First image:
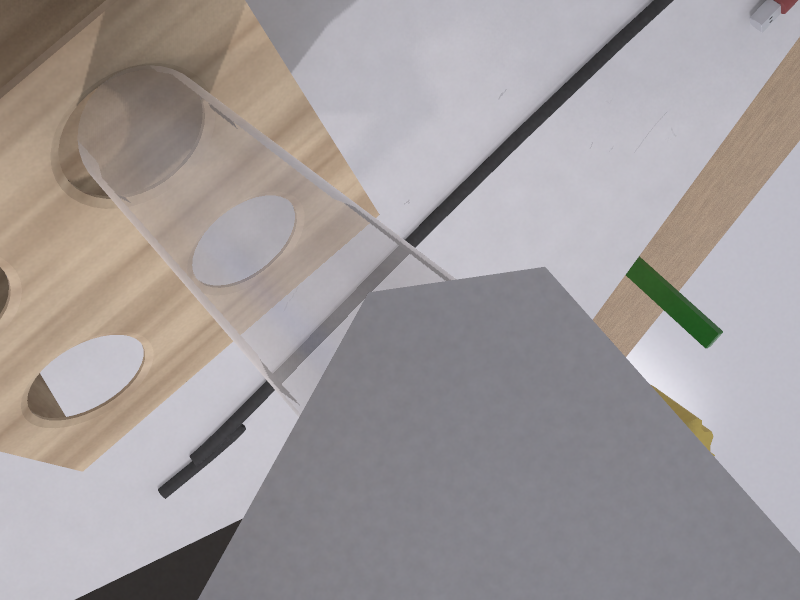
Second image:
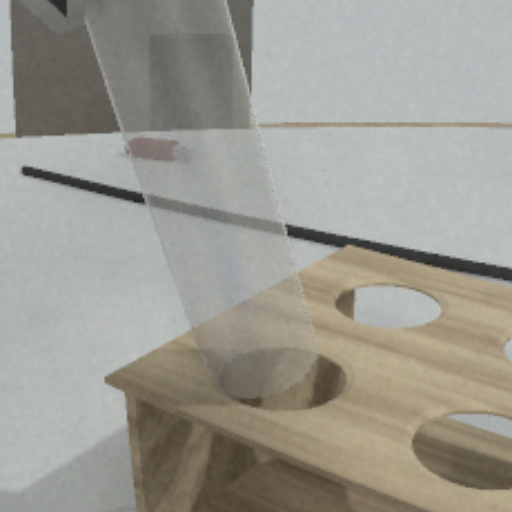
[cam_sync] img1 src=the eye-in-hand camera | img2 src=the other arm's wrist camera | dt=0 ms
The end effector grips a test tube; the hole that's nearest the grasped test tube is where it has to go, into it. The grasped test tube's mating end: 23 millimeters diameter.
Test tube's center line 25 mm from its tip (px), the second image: (232, 263)
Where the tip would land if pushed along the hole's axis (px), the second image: (264, 377)
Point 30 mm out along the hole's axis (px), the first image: (229, 254)
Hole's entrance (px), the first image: (137, 140)
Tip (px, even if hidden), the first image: (146, 132)
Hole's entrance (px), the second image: (282, 374)
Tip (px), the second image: (264, 363)
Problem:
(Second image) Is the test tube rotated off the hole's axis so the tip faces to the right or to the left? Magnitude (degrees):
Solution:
14.2° right
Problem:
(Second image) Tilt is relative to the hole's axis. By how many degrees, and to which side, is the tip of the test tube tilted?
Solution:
14.2° to the right
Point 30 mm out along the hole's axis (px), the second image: (284, 238)
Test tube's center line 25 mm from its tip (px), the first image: (210, 192)
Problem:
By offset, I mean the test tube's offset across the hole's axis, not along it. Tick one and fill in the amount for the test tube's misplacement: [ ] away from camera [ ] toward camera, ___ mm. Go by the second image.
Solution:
Toward camera, 1 mm
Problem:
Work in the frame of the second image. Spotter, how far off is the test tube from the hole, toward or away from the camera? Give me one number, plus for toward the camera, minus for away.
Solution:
+1 mm
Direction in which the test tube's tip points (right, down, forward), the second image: [0.18, 0.80, 0.57]
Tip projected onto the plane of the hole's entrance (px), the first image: (137, 120)
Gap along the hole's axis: 3 mm
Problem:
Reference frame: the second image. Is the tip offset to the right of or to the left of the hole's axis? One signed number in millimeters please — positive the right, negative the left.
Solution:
-4
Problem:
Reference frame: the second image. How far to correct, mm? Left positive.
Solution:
-4 mm
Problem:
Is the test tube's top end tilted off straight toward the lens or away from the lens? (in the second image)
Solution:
Toward the lens, 10.8 degrees.
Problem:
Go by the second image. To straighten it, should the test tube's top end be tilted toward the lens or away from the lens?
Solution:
Away from the lens, 10.8 degrees.
